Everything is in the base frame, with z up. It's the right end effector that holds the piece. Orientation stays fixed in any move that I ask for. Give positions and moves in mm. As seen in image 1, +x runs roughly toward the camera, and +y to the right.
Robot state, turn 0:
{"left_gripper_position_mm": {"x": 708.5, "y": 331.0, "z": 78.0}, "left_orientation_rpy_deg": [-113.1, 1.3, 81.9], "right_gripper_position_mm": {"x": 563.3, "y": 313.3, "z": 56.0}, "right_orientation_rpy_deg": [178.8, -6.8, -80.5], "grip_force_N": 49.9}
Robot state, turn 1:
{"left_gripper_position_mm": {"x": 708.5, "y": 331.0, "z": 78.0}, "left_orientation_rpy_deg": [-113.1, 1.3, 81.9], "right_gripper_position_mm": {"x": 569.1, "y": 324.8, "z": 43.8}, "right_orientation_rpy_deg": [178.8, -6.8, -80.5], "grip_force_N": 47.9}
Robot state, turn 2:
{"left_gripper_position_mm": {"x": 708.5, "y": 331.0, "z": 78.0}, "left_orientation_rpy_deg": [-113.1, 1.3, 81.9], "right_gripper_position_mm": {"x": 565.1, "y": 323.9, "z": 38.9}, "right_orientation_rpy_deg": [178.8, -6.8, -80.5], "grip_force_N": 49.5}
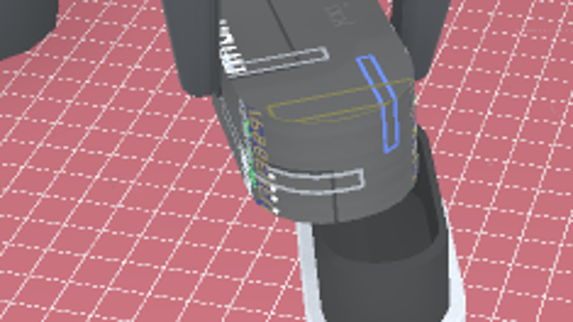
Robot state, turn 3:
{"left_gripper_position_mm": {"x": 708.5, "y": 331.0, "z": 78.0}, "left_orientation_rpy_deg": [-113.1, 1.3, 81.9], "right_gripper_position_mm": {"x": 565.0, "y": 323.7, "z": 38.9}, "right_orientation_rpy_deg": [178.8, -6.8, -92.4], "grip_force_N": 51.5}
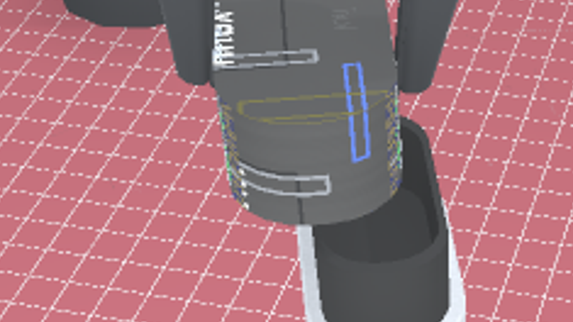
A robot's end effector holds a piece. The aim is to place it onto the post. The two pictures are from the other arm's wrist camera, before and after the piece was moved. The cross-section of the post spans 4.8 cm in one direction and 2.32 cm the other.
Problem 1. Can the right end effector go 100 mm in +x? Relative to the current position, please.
{"x": 100.0, "y": 0.0, "z": 0.0}

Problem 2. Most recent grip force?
51.5 N
